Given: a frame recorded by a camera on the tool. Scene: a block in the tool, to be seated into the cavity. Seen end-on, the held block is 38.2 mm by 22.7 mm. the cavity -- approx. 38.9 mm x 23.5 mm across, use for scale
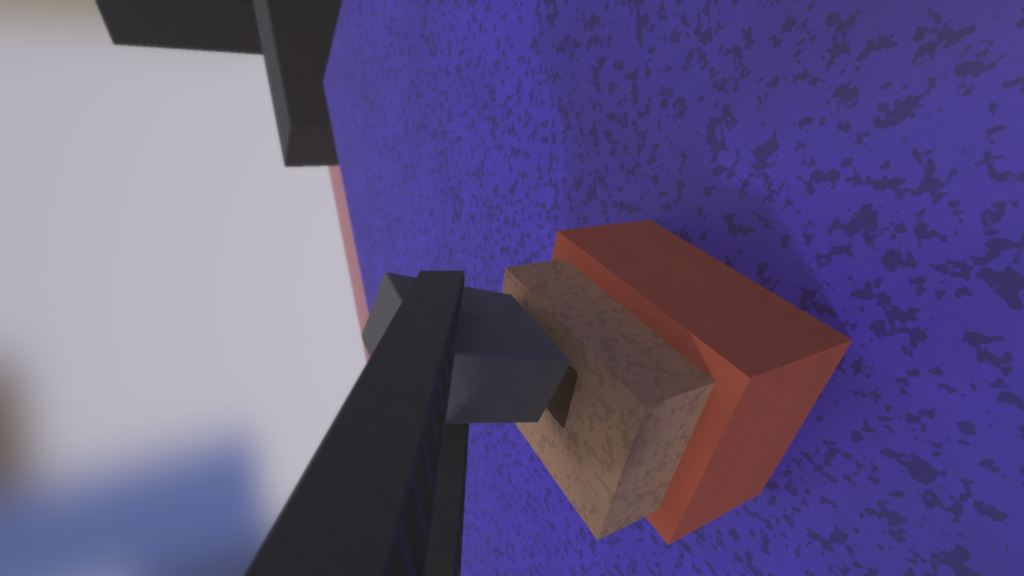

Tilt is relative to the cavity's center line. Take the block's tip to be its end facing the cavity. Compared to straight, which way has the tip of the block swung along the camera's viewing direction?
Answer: Away from the camera

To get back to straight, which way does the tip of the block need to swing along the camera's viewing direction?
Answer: Toward the camera

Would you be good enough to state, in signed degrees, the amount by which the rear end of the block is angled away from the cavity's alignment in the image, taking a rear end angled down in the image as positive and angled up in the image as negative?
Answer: -15°

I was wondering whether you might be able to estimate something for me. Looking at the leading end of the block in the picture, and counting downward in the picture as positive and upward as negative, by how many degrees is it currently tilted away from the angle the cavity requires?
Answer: +15°

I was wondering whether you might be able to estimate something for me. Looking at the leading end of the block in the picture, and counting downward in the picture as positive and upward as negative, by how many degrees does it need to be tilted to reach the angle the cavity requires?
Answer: -15°

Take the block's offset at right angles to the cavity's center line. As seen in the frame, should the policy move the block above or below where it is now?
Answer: Below

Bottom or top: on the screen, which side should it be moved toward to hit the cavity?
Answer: bottom

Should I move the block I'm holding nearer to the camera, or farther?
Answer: I should move it farther.

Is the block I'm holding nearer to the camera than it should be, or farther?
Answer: It's nearer than it should be.
